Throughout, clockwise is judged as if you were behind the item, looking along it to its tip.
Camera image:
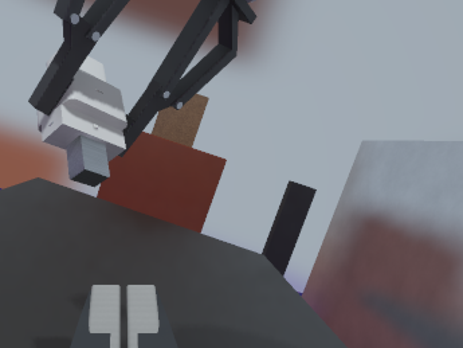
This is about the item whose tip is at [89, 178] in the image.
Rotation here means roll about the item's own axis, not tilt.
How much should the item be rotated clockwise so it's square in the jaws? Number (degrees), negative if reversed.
-9
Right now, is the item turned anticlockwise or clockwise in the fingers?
clockwise
